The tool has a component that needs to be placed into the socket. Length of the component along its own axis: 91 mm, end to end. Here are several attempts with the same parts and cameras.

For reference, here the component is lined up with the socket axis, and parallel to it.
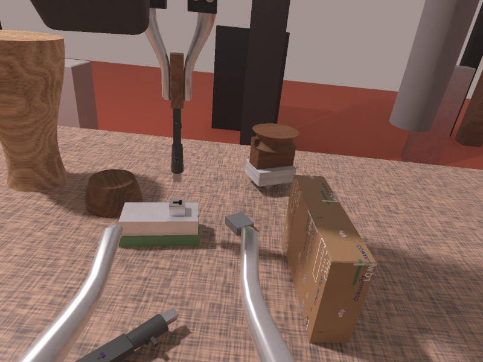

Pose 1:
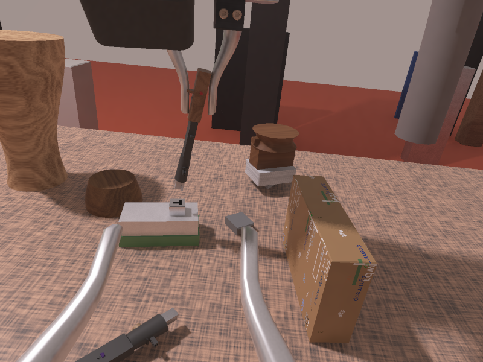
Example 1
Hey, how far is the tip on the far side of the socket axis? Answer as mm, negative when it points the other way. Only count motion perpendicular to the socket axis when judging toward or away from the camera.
0.9
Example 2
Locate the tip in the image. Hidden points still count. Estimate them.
(178, 188)
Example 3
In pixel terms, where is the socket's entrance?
(177, 202)
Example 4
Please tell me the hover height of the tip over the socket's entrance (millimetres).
12.2 mm

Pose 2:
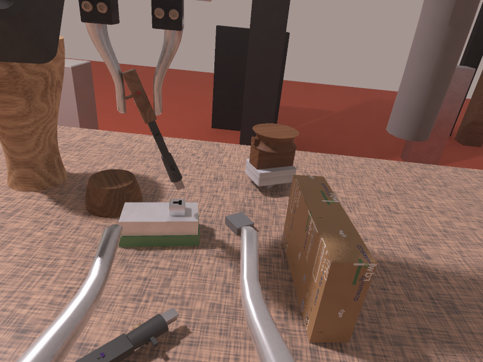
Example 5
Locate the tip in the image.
(180, 188)
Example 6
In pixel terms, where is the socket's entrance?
(177, 202)
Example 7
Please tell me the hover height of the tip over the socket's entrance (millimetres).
12.8 mm

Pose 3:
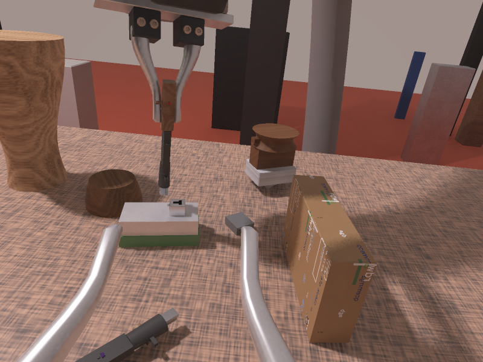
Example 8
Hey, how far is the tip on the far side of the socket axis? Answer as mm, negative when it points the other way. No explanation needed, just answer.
13.0
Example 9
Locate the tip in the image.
(163, 193)
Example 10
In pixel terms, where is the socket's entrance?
(177, 202)
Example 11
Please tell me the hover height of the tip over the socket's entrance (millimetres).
0.7 mm

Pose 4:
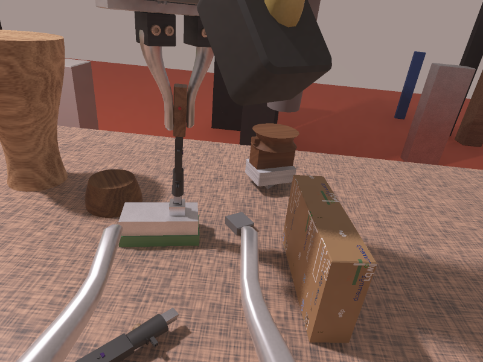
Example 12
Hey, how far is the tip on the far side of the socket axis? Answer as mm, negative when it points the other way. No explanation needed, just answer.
-0.2
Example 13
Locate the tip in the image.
(177, 202)
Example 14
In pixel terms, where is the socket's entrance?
(177, 202)
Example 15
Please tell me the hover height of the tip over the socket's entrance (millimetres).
0.3 mm

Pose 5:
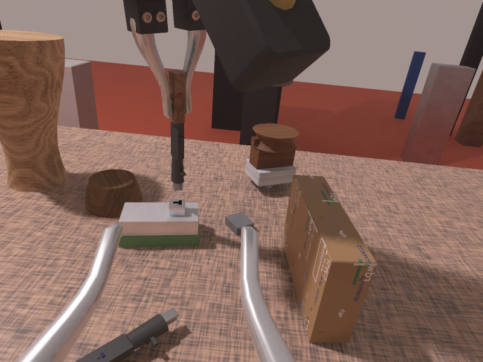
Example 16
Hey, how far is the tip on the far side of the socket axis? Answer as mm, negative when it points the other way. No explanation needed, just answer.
5.5
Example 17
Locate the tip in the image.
(177, 189)
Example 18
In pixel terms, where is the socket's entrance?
(177, 202)
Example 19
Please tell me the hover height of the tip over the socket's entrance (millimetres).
8.5 mm

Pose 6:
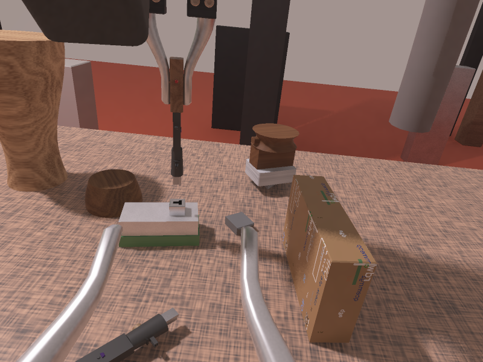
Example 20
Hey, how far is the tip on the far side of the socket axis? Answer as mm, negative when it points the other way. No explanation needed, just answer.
0.0
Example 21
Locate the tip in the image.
(177, 183)
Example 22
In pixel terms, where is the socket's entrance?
(177, 202)
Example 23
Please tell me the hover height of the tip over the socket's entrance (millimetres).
16.6 mm
